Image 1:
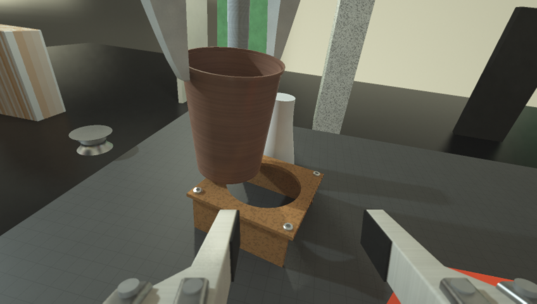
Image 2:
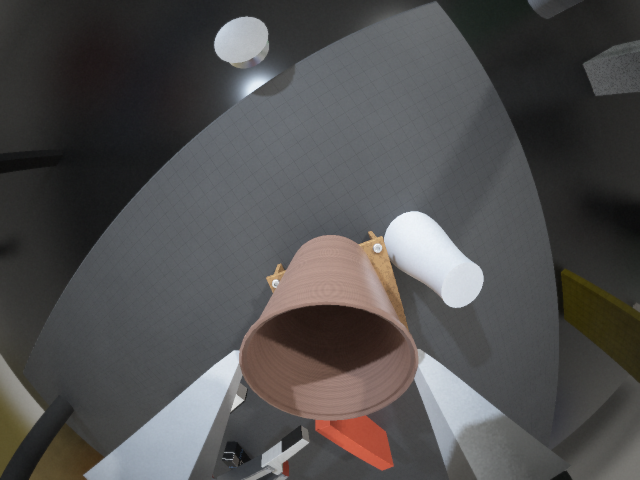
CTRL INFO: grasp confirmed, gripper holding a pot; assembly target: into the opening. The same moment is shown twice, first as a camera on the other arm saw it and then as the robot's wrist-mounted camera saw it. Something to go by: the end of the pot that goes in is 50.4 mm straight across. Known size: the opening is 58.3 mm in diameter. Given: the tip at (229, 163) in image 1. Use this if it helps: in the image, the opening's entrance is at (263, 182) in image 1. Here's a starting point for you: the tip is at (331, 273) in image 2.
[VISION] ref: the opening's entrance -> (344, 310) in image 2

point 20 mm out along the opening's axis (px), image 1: (266, 160)
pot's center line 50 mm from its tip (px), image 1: (231, 106)
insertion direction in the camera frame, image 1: [-0.10, 0.87, 0.49]
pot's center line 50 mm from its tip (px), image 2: (329, 323)
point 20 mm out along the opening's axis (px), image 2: (347, 326)
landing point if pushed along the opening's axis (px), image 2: (330, 269)
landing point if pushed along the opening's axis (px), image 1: (229, 169)
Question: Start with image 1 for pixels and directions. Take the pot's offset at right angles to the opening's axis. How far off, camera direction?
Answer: 15.4 mm too far from the camera.
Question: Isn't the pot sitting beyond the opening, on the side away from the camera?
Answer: Yes
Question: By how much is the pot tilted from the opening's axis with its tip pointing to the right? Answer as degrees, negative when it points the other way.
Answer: -1
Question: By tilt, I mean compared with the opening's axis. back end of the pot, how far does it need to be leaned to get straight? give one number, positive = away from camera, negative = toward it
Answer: +5°
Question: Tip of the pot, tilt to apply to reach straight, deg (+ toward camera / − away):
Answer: 5°
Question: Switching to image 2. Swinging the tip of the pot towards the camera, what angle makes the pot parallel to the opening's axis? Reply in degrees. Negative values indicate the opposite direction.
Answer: -4
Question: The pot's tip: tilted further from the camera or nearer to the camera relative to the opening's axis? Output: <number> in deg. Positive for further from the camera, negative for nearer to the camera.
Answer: -4
